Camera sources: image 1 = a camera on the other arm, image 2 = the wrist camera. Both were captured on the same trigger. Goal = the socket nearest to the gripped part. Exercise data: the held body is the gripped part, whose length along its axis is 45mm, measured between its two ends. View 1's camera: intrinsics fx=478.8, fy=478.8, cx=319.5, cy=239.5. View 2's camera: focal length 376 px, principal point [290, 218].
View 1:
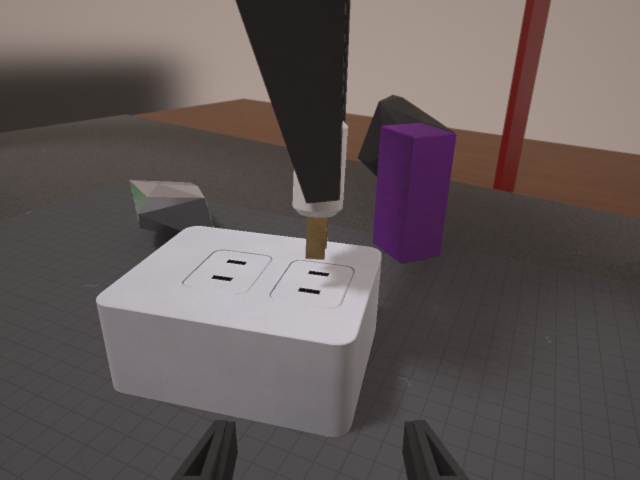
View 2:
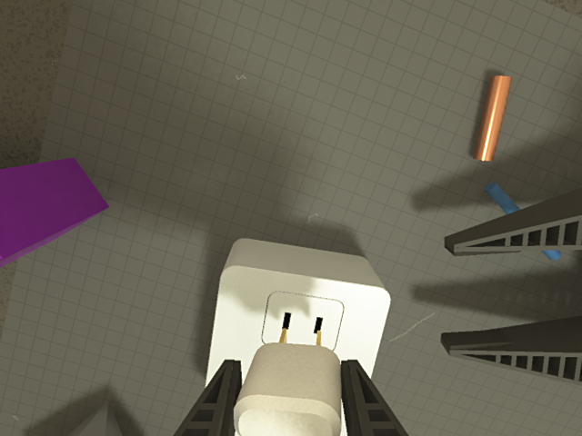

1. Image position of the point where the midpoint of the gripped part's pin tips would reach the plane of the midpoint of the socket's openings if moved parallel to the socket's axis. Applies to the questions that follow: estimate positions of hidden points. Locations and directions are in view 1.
[315, 281]
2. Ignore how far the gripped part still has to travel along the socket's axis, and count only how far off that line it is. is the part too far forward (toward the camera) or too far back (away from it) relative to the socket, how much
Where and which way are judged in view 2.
too far forward, 1 mm
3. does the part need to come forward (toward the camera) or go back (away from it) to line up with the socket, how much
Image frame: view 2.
back, 1 mm
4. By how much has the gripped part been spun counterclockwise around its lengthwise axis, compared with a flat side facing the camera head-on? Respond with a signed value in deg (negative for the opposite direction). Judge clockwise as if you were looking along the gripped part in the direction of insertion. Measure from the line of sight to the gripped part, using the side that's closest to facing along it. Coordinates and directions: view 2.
9
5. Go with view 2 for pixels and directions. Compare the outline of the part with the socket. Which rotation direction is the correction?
Clockwise
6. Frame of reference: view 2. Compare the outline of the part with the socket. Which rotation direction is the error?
Counterclockwise
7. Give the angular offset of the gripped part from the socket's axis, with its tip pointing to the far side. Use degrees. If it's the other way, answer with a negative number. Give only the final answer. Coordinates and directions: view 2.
2
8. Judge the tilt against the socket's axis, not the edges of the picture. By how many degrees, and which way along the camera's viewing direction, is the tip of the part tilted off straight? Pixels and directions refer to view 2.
2° away from the camera
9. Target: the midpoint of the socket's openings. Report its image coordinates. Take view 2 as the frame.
[302, 323]
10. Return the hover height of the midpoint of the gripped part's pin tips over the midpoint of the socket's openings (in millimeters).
11
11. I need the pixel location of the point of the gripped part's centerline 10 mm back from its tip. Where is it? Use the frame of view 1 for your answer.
[317, 225]
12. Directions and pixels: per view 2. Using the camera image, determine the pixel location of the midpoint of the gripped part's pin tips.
[302, 336]
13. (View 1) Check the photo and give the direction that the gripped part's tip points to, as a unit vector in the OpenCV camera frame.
[-0.05, 0.96, 0.27]
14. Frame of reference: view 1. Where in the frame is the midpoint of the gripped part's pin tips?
[316, 253]
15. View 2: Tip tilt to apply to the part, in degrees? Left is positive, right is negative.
+9°
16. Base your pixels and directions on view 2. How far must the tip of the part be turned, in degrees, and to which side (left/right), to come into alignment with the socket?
9 degrees, left
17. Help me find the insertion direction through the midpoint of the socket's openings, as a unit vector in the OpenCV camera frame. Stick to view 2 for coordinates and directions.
[-0.03, -0.24, 0.97]
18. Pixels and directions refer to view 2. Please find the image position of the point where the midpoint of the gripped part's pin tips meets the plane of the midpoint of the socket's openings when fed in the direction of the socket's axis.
[300, 322]
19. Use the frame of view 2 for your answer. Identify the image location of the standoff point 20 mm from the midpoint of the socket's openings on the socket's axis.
[305, 353]
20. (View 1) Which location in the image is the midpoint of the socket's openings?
[314, 281]
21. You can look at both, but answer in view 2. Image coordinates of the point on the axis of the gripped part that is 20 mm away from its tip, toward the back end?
[295, 370]
